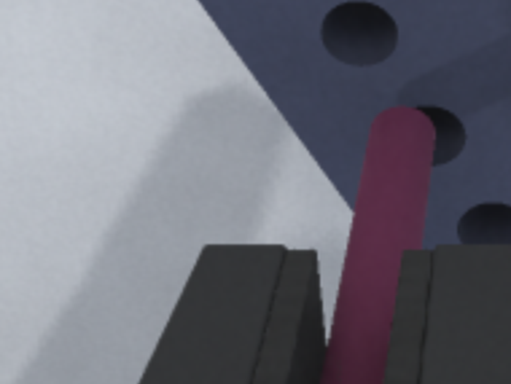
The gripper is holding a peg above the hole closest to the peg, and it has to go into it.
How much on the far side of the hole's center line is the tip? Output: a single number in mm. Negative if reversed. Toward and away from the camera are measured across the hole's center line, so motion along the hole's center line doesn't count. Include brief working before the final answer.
Tip at (403, 129), hole at (428, 136)
Gap along the axis ≈ 2.4 mm
Pushed straight in, it lands at (406, 113)
Its miss has a component of 19.7 px towards the camera
Scale that way ≈ 8.89 px/mm
Offset = 19.7 / 8.89 = 2.2 mm
So: -2.2
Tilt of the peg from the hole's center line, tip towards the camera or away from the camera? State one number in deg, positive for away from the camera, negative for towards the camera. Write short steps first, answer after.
Tip at (403, 129)
20 mm back along its center line: (379, 281)
If it were straight, that would be at (378, 286)
The difference has a component of 4.7 px towards the camera
At about 9.99 px/mm, that's 4.7 / 9.99 = 0.5 mm
Its back end leans asin(0.5 / 20) = 1° that way, so its tip points away from the camera
So: 1
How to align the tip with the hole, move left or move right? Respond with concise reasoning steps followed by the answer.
Tip at (403, 129), hole at (428, 136)
Gap along the axis ≈ 2.4 mm
Pushed straight in, it lands at (406, 113)
Its miss has a component of 26.0 px left
Scale that way ≈ 10.91 px/mm
Offset = 26.0 / 10.91 = 2.4 mm
So: Right
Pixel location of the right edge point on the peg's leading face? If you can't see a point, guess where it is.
(427, 132)
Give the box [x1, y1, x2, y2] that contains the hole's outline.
[391, 105, 465, 166]
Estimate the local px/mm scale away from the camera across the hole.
8.8
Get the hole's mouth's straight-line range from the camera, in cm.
12.7 cm
